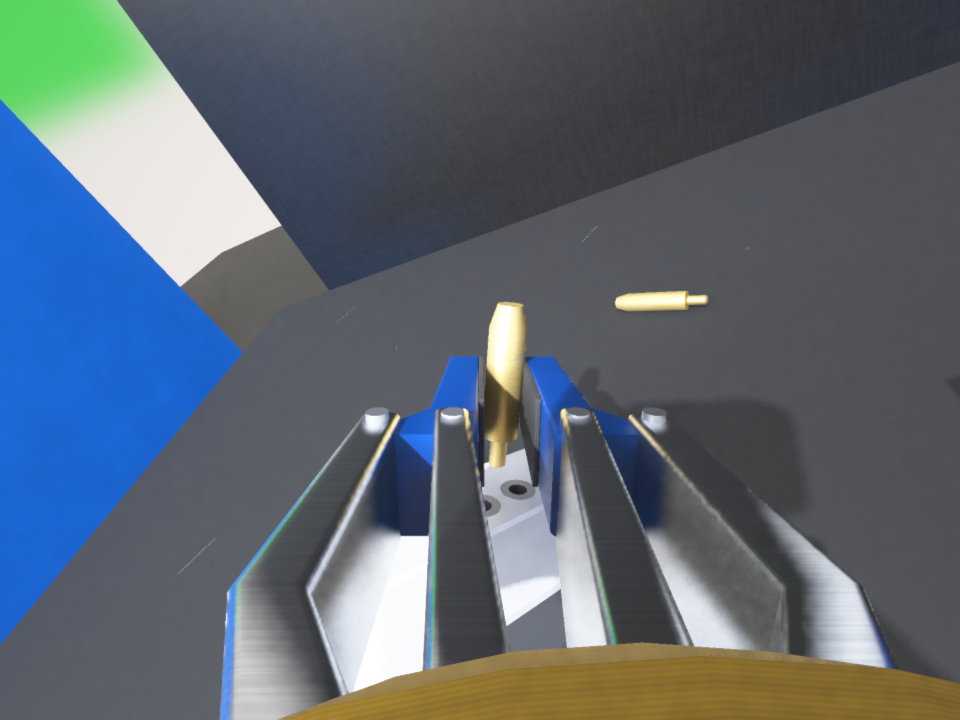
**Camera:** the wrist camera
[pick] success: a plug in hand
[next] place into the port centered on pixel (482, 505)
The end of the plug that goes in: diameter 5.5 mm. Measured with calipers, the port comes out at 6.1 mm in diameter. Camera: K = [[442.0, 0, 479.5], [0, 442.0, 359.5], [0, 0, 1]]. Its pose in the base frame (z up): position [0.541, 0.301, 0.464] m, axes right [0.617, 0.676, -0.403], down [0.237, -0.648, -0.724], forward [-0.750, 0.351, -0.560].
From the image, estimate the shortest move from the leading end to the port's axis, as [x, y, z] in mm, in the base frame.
[5.9, -8.9, 5.7]

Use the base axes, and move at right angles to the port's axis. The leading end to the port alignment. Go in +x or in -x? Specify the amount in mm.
+x, 6 mm

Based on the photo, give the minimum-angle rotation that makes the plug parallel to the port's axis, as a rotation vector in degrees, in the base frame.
[1, -2, 1]

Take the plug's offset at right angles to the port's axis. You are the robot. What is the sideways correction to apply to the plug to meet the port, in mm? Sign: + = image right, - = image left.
-4 mm

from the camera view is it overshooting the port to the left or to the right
to the right

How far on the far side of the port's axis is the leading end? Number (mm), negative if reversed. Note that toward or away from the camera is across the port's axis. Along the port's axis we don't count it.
+11

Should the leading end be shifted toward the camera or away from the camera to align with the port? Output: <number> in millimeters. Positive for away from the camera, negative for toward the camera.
-11
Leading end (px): [496, 465]
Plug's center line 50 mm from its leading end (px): [509, 313]
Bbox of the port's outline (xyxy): [472, 499, 492, 511]
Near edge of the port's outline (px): [481, 511]
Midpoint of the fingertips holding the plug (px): [501, 390]
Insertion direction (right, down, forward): [-0.03, 0.96, 0.28]
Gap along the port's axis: 8 mm
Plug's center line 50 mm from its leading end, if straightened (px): [503, 312]
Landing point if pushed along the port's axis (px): [496, 485]
